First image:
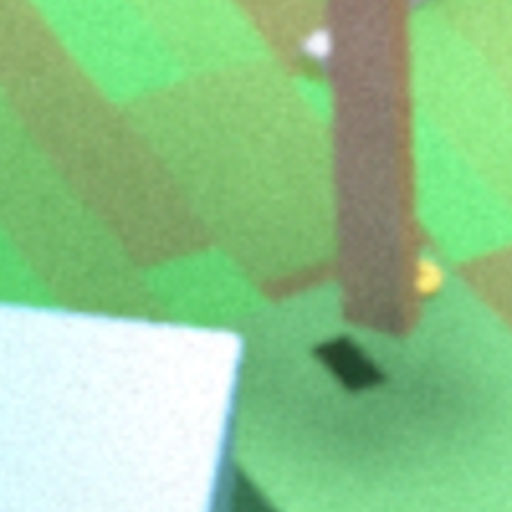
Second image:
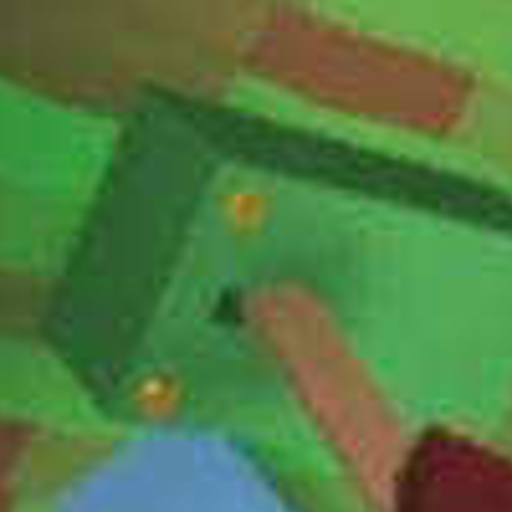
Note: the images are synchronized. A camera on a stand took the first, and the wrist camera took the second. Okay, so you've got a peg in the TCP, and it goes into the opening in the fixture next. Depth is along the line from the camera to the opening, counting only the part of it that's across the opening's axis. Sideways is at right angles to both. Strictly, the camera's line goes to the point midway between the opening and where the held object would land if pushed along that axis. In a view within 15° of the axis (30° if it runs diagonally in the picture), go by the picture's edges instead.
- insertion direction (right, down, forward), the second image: [-0.50, -0.51, 0.70]
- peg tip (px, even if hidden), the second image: [270, 299]
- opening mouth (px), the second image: [242, 309]

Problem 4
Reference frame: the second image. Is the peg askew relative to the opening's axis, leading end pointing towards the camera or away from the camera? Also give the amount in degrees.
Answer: 6° away
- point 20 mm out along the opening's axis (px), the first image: [359, 235]
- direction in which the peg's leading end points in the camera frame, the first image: [0.08, 0.86, 0.50]
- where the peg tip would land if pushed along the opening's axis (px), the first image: [379, 352]
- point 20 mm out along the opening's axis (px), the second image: [311, 384]
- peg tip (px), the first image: [382, 323]
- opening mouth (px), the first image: [348, 363]
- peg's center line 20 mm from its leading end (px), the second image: [323, 375]
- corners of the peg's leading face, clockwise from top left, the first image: [361, 307], [417, 323], [402, 339], [346, 323]

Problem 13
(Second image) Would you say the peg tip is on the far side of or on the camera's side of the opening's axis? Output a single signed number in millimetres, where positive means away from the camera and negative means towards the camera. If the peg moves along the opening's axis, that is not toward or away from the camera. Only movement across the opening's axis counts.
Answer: -2

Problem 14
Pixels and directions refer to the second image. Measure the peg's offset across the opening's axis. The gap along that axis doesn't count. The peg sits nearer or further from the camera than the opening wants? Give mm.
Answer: Nearer, 2 mm.

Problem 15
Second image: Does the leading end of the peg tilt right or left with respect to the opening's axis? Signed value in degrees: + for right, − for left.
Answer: 6
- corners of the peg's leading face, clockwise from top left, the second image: [244, 293], [295, 282], [296, 304], [245, 316]
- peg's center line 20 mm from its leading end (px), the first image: [375, 183]
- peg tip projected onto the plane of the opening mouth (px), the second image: [255, 283]

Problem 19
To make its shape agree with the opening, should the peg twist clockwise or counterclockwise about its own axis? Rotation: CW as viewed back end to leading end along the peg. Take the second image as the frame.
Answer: clockwise
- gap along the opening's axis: 5 mm

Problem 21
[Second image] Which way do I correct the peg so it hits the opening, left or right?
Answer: left

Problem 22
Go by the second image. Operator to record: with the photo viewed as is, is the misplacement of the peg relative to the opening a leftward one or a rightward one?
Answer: Rightward

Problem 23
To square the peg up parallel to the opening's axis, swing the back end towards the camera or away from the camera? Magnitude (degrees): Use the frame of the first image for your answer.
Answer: 5° towards

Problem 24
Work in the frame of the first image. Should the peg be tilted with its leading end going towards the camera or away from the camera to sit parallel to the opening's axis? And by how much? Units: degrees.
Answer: 5° away
